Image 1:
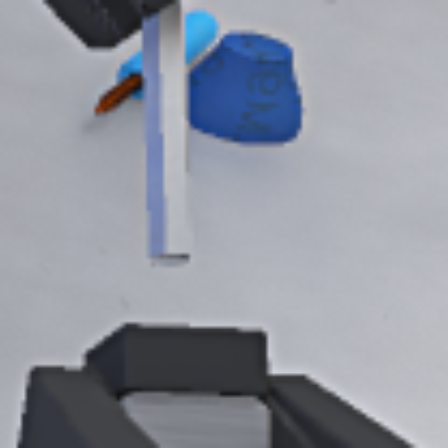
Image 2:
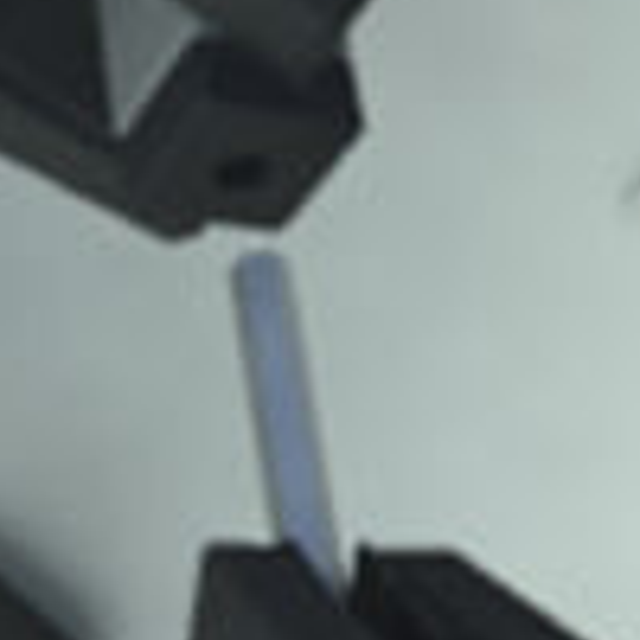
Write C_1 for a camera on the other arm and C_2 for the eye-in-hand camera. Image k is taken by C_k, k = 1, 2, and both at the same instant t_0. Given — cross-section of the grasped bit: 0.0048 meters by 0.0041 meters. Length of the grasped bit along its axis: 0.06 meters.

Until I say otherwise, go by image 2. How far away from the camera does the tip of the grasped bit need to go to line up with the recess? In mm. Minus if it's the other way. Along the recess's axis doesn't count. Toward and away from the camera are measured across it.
-0.2

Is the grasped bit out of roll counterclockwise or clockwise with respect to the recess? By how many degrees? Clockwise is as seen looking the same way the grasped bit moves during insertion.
Hard to tell from this view: somewhere between 4 deg clockwise and 28 deg counterclockwise. A closer look or another angle would help.

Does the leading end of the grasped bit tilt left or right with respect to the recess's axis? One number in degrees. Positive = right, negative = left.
0

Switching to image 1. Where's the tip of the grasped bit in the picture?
(171, 261)

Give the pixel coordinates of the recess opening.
(172, 341)

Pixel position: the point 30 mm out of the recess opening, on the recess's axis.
(163, 72)

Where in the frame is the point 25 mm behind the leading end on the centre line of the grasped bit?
(163, 41)

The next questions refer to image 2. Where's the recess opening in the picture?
(244, 172)

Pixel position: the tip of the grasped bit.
(258, 264)

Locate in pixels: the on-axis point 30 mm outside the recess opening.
(298, 502)

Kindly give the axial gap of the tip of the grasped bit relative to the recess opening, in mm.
8.7 mm

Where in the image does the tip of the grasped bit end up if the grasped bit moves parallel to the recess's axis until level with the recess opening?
(243, 174)

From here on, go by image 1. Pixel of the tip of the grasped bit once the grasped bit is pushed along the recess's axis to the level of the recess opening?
(174, 341)
